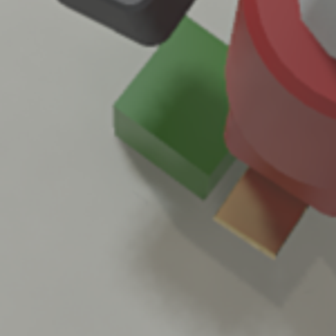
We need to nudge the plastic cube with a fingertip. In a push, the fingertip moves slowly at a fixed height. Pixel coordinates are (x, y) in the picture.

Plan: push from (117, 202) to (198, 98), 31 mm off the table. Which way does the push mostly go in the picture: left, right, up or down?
up

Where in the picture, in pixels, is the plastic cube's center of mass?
(194, 109)

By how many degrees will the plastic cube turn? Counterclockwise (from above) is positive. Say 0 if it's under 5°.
0
